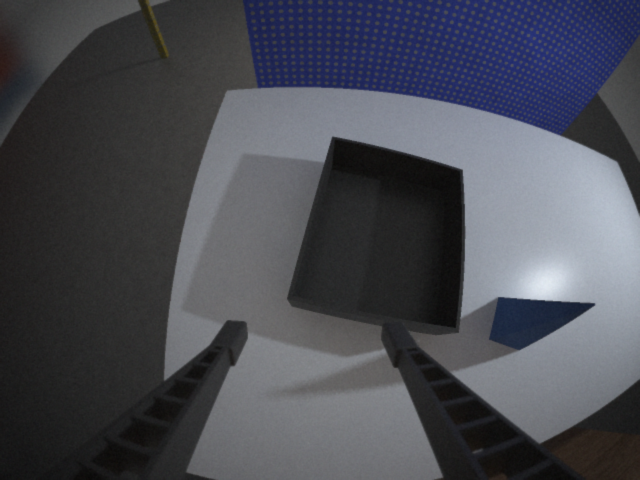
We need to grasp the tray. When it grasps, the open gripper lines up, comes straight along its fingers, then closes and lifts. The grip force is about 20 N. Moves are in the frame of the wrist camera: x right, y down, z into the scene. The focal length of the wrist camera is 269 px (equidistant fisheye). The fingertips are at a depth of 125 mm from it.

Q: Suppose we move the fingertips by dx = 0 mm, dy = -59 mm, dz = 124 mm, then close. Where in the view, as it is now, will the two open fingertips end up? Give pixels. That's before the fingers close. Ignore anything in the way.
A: (281, 224) and (351, 225)

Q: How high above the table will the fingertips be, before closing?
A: 54 mm

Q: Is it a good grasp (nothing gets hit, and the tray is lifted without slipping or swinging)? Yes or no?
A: No

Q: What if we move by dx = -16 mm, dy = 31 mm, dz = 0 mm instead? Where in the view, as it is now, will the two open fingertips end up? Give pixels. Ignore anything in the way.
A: (224, 381) and (347, 387)

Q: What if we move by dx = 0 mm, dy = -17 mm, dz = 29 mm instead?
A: (259, 287) and (371, 288)
